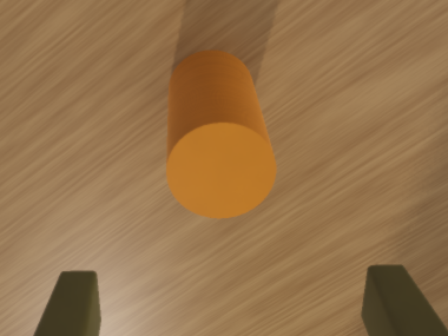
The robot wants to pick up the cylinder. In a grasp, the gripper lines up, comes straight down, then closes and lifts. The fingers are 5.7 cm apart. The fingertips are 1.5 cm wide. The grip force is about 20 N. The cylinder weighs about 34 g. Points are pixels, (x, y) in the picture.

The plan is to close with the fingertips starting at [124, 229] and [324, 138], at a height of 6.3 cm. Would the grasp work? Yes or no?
No
